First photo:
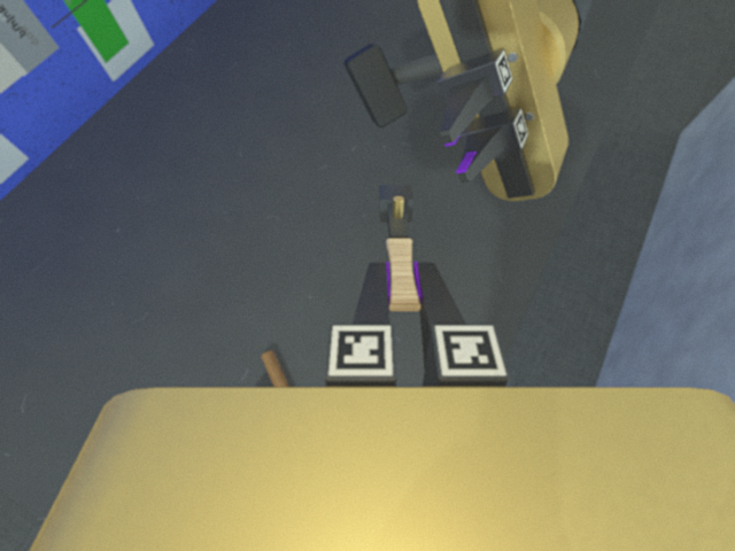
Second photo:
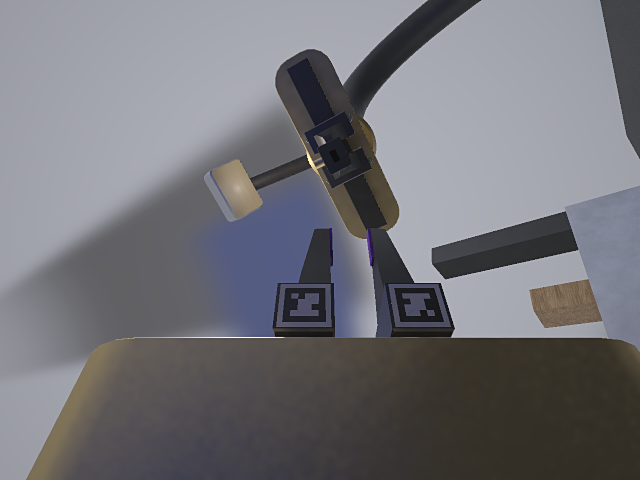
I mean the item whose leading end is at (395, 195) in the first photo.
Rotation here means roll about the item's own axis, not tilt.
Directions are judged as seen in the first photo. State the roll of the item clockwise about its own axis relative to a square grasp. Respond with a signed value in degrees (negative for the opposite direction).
0
